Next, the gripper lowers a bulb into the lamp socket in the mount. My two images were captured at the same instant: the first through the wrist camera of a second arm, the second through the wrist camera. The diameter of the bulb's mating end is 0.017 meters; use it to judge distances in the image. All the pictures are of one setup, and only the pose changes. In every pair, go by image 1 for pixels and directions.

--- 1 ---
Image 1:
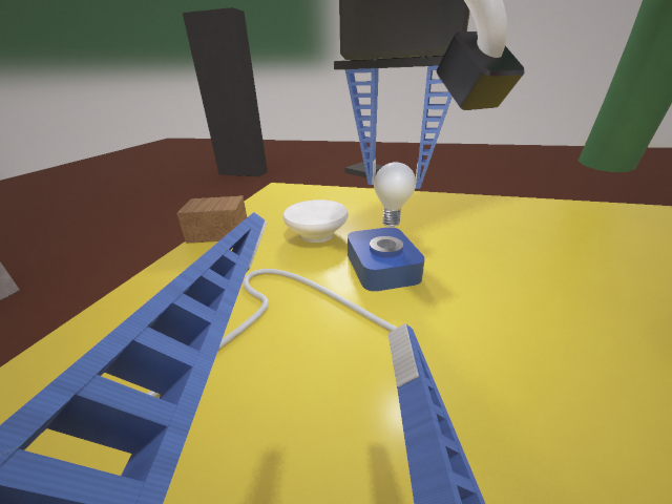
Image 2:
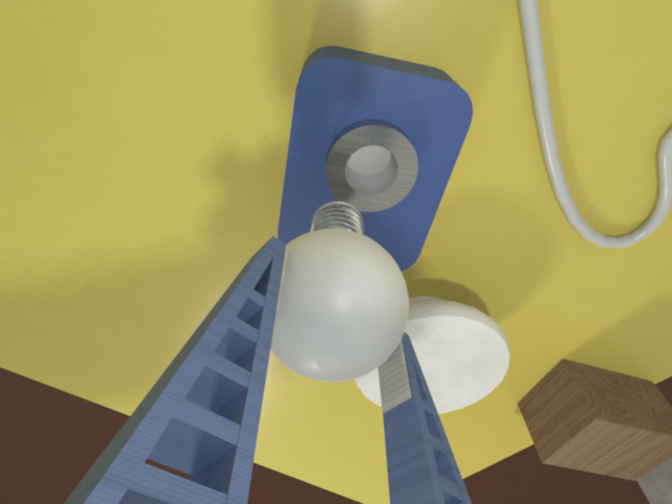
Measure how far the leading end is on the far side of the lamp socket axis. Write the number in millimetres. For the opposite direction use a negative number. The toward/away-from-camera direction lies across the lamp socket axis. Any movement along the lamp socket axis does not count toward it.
16.1
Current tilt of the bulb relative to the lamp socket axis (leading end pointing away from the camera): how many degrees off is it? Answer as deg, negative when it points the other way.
-2
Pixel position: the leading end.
(391, 223)
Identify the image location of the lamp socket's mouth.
(386, 243)
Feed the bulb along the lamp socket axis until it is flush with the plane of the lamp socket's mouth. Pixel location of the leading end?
(390, 236)
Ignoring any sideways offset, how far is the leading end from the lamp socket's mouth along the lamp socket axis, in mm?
13.8 mm

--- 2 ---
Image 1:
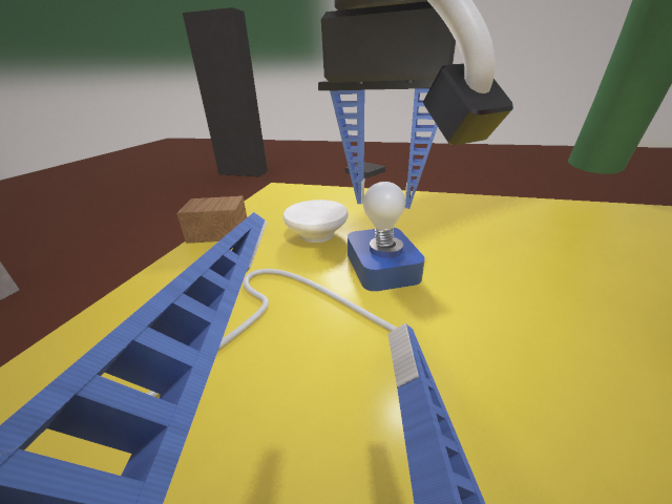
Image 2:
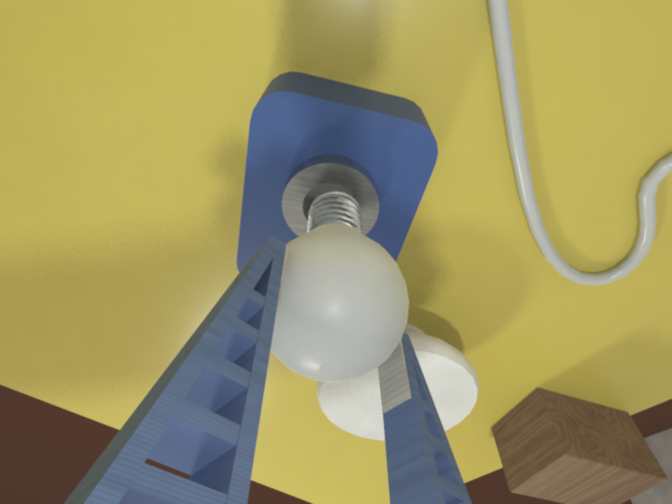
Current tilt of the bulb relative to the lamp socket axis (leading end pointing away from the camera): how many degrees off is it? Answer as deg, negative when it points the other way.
-4
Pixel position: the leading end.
(384, 243)
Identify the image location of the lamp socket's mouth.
(386, 243)
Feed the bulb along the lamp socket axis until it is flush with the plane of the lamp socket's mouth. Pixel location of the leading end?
(384, 243)
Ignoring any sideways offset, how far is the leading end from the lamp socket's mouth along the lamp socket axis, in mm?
0.8 mm

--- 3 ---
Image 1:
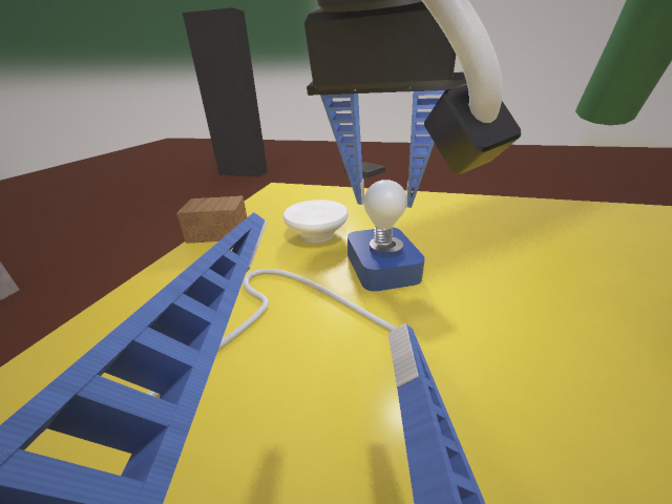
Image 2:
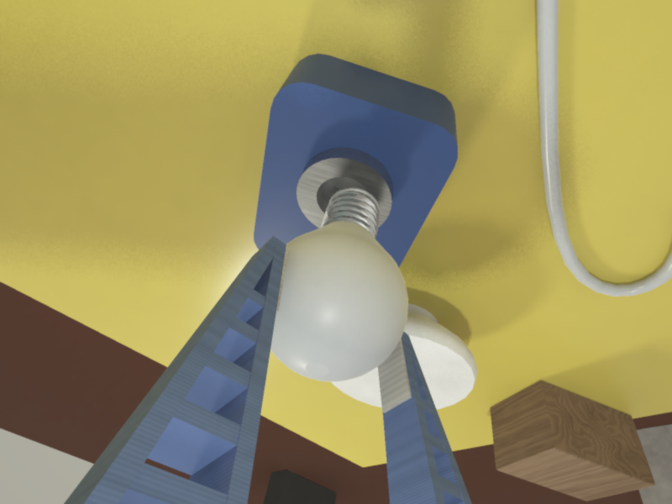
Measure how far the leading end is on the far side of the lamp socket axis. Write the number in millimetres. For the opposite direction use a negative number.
-2.5
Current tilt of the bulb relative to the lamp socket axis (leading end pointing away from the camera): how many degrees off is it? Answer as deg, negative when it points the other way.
0
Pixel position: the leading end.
(383, 241)
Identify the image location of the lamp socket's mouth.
(386, 243)
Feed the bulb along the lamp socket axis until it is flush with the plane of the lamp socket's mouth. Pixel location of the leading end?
(382, 244)
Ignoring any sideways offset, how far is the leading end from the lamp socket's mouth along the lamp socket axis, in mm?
3.8 mm

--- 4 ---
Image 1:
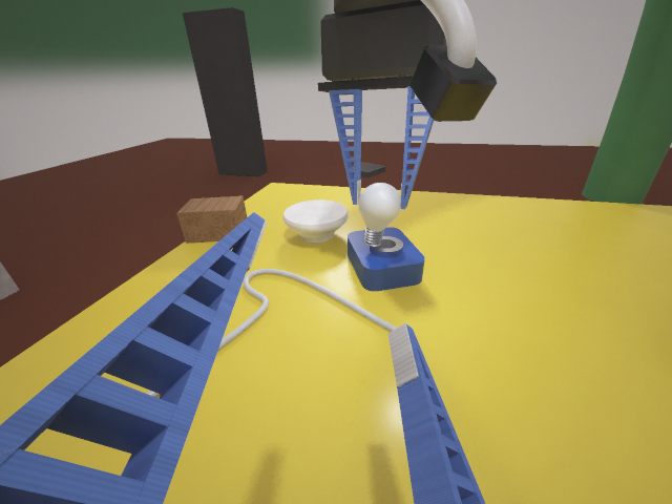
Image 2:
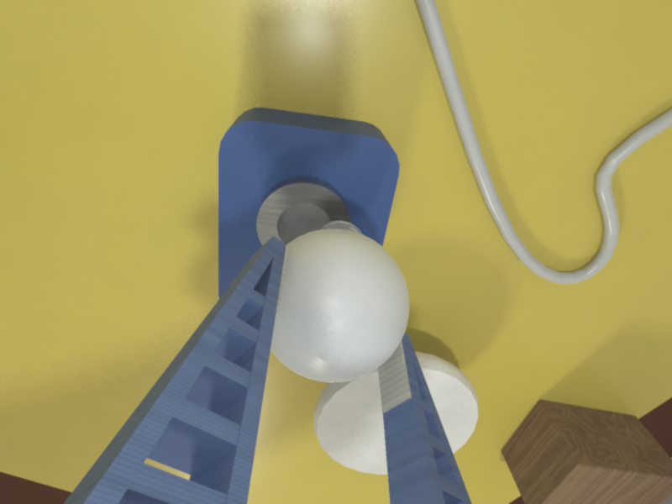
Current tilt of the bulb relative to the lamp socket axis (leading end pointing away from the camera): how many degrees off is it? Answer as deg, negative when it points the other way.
1
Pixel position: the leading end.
(372, 242)
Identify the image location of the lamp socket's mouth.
(386, 243)
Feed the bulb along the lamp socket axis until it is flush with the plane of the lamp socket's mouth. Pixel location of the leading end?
(372, 243)
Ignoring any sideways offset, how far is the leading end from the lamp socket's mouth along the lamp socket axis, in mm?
1.5 mm

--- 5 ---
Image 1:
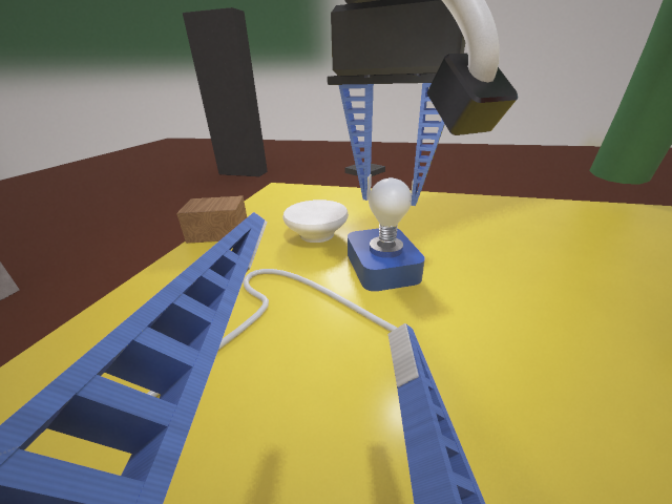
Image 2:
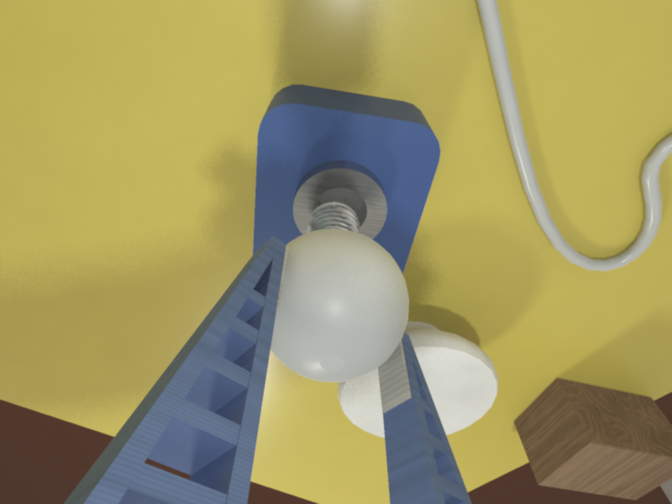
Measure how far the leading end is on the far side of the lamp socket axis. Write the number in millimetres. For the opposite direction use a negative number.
2.7
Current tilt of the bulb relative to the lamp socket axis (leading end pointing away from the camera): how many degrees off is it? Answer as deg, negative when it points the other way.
0
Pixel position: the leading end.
(387, 238)
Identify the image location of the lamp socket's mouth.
(386, 243)
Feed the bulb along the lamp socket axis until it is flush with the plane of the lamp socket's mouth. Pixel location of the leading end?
(387, 242)
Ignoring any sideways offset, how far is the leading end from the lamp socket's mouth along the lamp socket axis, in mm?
3.8 mm
